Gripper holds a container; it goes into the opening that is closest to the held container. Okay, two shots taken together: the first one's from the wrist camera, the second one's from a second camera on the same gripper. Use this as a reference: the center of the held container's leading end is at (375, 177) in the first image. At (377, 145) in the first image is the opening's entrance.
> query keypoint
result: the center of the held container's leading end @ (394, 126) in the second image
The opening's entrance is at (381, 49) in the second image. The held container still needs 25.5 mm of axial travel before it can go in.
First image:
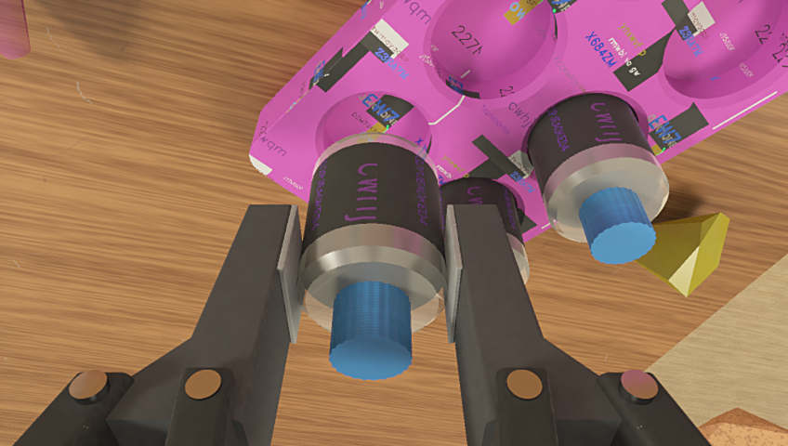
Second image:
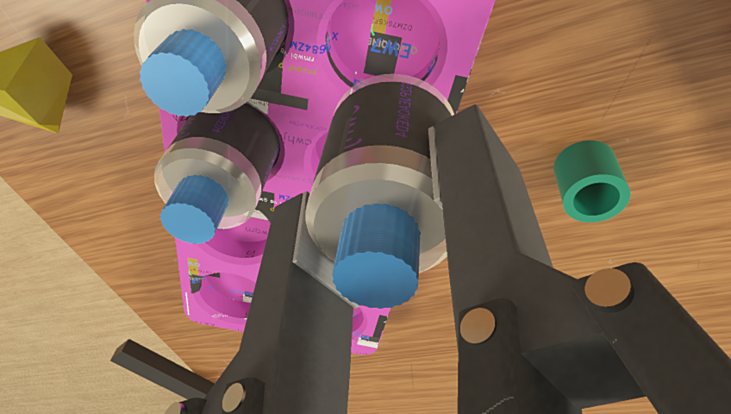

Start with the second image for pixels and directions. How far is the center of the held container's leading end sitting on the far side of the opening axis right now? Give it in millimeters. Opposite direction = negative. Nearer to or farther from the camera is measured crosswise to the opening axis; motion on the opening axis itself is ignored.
7
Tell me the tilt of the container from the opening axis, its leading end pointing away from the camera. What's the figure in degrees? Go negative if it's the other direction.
0
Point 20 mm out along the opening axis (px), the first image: (376, 192)
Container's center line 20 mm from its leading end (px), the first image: (373, 238)
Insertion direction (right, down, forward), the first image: [0.00, -0.72, 0.69]
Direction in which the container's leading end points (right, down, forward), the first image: [0.00, -0.72, 0.69]
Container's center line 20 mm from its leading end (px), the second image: (387, 177)
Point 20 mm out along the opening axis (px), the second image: (374, 84)
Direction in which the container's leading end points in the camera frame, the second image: [0.11, -0.67, 0.74]
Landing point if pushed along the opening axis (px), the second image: (400, 77)
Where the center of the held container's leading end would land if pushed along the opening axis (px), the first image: (377, 116)
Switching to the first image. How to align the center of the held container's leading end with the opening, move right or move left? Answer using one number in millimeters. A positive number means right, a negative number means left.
0
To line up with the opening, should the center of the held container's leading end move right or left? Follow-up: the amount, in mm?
0 mm
